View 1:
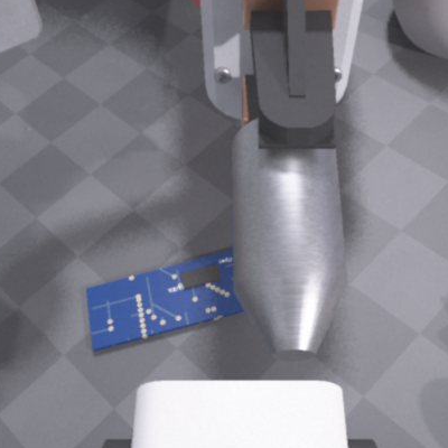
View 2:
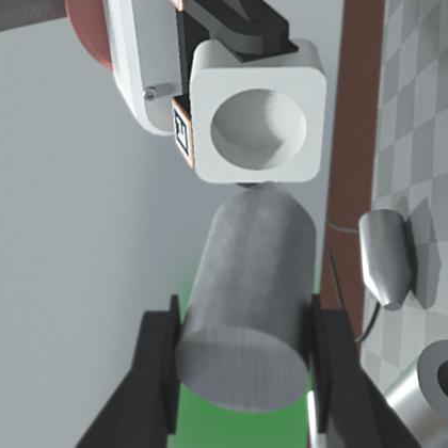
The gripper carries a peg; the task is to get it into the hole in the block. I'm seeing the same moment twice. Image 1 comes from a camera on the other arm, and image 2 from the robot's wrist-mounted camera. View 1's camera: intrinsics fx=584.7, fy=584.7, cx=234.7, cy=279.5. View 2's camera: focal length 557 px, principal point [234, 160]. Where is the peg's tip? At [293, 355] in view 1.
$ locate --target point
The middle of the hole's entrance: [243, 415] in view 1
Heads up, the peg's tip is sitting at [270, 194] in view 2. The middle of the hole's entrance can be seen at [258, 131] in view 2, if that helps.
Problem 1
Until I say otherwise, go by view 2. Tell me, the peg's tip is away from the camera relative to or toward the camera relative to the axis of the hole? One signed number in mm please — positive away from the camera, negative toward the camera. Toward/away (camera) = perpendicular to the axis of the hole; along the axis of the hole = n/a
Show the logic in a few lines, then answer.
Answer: View 2: leading end at [270, 194], hole at [258, 131]
View 1: leading end at [293, 355], hole at [243, 415]
Let g be the gap along the axis, d the offset away from view 2's camera, and s the offset to the right in view 2
s ≈ 1.9 mm
In view 2 it looks 14.3 mm out along the axis: 0.53 g + 0.85 d - 0.01 s = 14.3
In view 1 it looks 10.6 mm out along the axis: 0.95 g - 0.02 d - 0.32 s = 10.6
Solving: g = 12.0 mm, d = 9.4 mm
Answer: 9.4

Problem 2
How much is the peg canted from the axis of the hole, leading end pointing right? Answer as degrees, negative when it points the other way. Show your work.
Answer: Leading end at [270, 194]
30 mm back along its center line: [252, 296]
If it were straight, that would be at [278, 298]
The difference has a component of 25.4 px left
At about 5.57 px/mm, that's 25.4 / 5.57 = 4.6 mm
Its tail end leans asin(4.6 / 30) = 9° that way, so its leading end points right
Answer: 9

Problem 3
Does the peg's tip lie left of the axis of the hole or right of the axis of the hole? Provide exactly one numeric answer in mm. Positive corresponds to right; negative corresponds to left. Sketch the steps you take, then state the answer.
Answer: Leading end at [270, 194], hole at [258, 131]
Gap along the axis ≈ 12.1 mm
Pushed straight in, it lands at [268, 163]
Its miss has a component of 8.0 px right
Scale that way ≈ 4.23 px/mm
Offset = 8.0 / 4.23 = 1.9 mm
Answer: 1.9

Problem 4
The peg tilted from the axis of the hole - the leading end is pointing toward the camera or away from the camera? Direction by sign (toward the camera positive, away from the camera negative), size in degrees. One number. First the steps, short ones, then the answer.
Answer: Leading end at [270, 194]
30 mm back along its center line: [252, 296]
If it were straight, that would be at [278, 298]
The difference has a component of 2.3 px toward the camera
At about 3.8 px/mm, that's 2.3 / 3.8 = 0.6 mm
Its tail end leans asin(0.6 / 30) = 1° that way, so its leading end points away from the camera
Answer: -1

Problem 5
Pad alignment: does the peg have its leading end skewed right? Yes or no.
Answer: Yes
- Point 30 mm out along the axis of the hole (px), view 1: [242, 265]
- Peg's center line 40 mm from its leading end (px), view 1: [284, 168]
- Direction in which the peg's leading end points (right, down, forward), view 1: [0.01, 0.92, -0.39]
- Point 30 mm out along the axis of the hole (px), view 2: [262, 215]
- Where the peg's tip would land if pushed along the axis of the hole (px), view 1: [297, 420]
